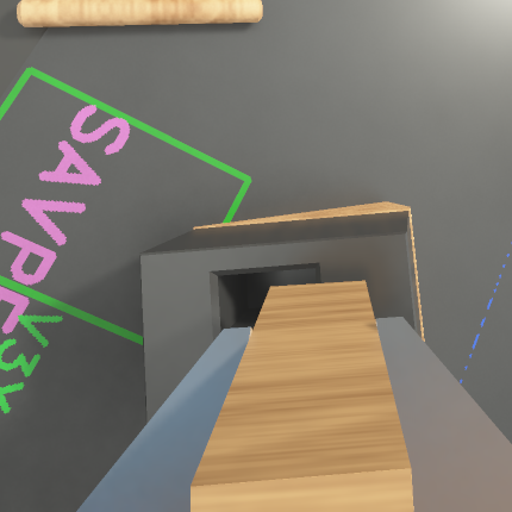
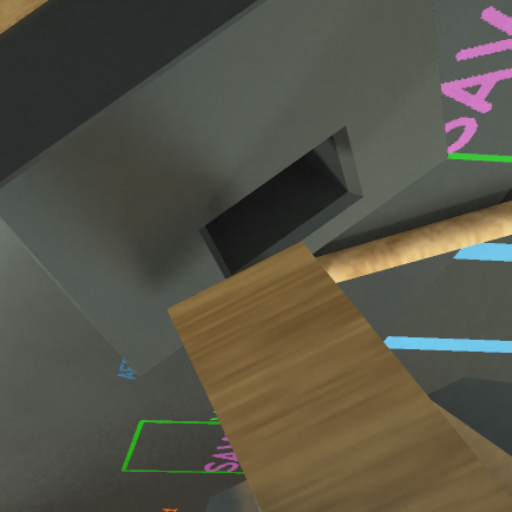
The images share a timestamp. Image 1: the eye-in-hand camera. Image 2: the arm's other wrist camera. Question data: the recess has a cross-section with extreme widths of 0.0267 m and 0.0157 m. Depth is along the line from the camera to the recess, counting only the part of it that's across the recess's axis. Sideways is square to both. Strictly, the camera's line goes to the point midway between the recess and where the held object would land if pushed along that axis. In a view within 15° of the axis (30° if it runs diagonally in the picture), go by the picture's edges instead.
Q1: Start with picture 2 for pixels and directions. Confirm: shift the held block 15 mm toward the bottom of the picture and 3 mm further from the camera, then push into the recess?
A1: Not yet. That move goes the wrong way. Tilt the held block's rear end 8° toward the top of the picture and 2° further from the camera, pivoting on its tip. Roll it 3° anticlockwise, as seen from its rear end. Move the held block 15 mm toward the top of the picture and 3 mm further from the camera. Then push it straight in.
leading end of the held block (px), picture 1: [319, 310]
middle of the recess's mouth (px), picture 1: [266, 304]
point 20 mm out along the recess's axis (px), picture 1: [244, 329]
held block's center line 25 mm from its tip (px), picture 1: [316, 346]
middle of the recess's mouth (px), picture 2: [285, 212]
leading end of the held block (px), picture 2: [243, 296]
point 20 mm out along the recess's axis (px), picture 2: [372, 287]
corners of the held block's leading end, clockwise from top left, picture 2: [166, 309], [301, 240], [315, 285], [190, 347]
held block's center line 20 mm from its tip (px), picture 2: [311, 406]
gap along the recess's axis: 9 mm
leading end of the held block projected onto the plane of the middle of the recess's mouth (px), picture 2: [214, 263]
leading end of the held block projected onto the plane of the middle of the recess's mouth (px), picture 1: [324, 299]
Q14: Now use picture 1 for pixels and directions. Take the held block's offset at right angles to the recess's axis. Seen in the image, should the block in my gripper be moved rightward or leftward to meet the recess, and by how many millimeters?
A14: Leftward, 15 mm
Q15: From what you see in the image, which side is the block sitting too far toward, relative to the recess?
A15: The right
